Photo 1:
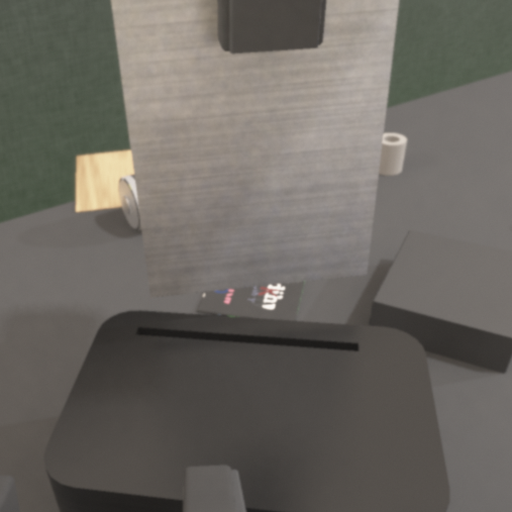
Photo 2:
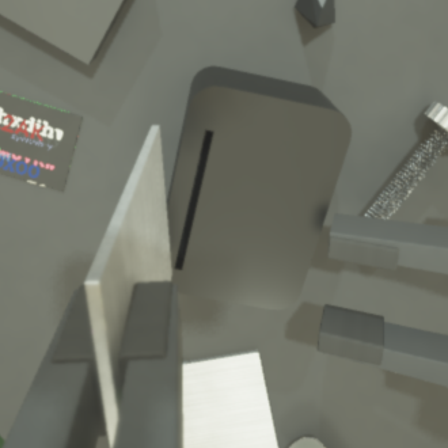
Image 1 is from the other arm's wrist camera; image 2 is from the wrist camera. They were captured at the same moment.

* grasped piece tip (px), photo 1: (258, 283)
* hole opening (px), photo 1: (244, 338)
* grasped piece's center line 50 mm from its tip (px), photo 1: (257, 107)
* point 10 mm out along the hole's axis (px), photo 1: (244, 310)
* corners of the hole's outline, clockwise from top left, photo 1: (138, 327), (358, 343), (359, 351), (135, 334)
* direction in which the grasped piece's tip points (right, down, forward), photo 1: [0.07, 0.81, 0.59]
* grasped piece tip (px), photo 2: (162, 203)
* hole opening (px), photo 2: (193, 203)
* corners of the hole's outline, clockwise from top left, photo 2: (205, 129), (214, 131), (182, 270), (174, 268)
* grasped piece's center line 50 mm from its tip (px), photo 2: (142, 284)
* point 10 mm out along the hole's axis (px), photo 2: (192, 215)
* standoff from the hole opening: 10.4 mm
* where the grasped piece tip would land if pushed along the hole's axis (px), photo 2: (164, 191)
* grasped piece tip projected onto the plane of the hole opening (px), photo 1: (258, 312)
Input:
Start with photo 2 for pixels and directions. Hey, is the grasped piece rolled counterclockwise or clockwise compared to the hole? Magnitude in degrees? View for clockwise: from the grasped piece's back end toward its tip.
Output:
counterclockwise, 15°
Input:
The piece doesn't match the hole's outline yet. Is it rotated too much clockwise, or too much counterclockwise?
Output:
It's rotated too much counterclockwise.
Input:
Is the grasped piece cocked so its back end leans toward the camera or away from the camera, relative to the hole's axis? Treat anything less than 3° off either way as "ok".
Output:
ok
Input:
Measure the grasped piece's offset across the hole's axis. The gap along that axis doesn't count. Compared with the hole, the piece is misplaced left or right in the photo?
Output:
Left
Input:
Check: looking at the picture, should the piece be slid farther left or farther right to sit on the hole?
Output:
Farther right
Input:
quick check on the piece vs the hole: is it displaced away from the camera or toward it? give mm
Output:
toward the camera, 3.9 mm
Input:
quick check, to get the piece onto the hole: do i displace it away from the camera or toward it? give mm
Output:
away from the camera, 3.9 mm
